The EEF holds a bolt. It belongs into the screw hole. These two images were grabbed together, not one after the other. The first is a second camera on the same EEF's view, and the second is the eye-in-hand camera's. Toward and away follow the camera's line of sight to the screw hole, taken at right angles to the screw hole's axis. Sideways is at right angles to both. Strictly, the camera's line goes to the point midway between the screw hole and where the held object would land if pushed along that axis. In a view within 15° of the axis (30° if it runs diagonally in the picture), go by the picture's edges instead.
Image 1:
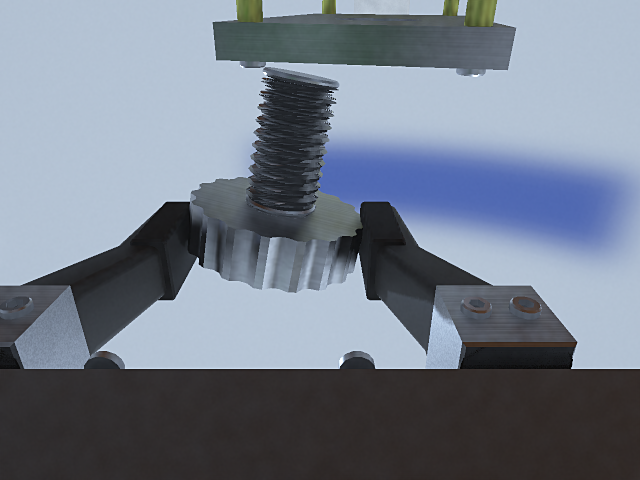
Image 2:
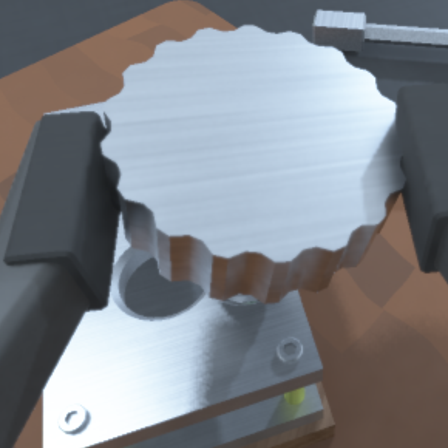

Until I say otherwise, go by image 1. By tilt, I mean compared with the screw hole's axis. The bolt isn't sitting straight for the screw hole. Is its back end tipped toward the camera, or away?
Toward
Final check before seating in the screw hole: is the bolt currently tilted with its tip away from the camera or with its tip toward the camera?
It is tilted with its tip 6° away from the camera.
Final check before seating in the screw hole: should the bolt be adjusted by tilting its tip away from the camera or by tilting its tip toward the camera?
It should be adjusted by tilting its tip 6° toward the camera.
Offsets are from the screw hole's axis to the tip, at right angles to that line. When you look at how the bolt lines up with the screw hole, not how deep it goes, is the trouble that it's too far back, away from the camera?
No
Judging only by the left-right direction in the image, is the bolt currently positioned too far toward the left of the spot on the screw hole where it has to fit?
Yes
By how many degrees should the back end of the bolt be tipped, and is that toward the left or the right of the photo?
10°, toward the right.
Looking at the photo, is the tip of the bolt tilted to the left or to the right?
To the right.
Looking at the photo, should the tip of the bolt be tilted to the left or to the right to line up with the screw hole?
To the left.
